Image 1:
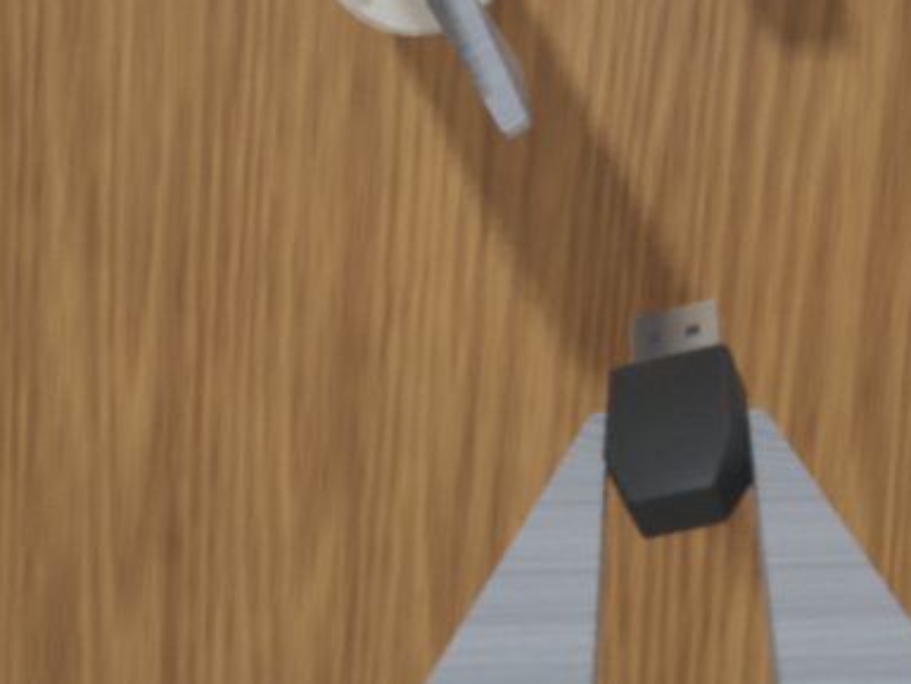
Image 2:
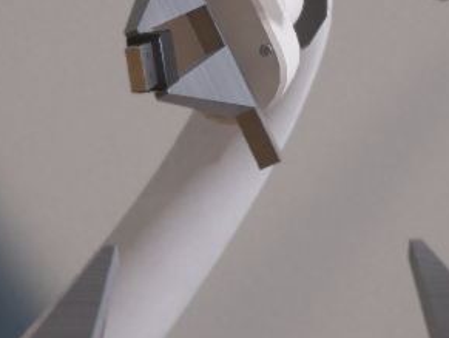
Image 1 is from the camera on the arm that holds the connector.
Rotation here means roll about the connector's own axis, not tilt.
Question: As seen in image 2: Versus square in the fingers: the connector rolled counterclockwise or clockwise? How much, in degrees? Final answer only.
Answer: clockwise, 17°

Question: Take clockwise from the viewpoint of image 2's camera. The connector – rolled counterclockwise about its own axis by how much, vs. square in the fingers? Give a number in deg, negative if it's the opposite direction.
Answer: -17
